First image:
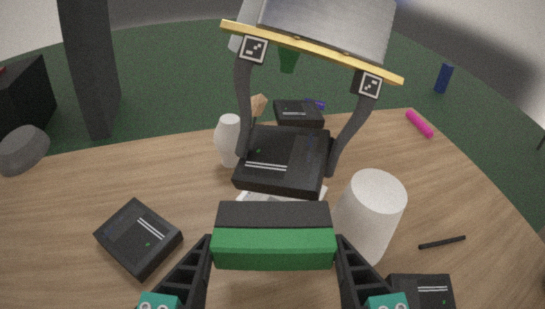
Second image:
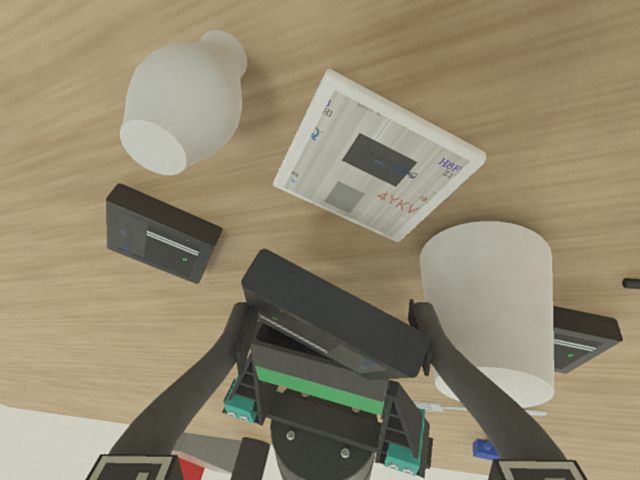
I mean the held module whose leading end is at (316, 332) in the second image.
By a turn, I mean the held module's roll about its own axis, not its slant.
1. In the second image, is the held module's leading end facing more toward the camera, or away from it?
Away
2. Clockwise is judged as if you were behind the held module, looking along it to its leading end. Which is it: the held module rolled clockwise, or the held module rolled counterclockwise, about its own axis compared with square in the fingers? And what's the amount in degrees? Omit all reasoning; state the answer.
Clockwise, 27 deg
